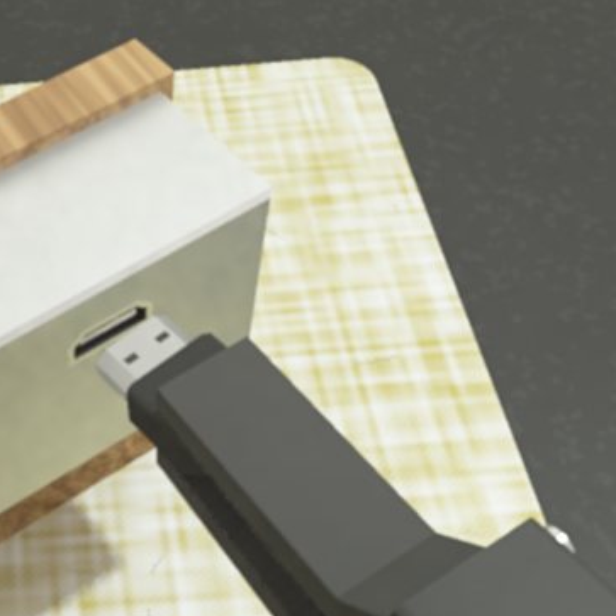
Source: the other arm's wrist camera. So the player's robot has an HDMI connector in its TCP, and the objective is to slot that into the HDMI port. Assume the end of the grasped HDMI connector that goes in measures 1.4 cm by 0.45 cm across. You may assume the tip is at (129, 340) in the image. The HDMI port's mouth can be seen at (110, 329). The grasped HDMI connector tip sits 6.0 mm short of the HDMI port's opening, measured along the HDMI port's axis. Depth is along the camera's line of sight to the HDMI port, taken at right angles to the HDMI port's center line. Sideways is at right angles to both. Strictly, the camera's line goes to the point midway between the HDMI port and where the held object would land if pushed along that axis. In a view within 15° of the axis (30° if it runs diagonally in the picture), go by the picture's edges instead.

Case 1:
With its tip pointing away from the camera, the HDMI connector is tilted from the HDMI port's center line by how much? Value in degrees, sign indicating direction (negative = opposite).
1
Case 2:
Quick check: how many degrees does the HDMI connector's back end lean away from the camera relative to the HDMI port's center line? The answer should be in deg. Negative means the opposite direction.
-1
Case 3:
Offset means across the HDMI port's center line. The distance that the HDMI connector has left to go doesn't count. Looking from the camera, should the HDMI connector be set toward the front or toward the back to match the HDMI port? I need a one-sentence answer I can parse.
It should be set toward the back.
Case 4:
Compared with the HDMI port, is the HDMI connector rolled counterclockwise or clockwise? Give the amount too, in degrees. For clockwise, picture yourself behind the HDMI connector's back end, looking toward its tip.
Counterclockwise, 3°
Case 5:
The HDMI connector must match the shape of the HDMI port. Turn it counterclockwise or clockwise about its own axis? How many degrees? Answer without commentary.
Clockwise, 3°
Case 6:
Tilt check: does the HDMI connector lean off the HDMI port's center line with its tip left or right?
Left
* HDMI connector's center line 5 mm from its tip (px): (150, 359)
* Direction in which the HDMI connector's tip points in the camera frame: [-0.58, -0.57, 0.59]
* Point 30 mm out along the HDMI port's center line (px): (229, 460)
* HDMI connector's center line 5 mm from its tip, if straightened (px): (149, 361)
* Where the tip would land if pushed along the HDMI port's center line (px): (107, 315)
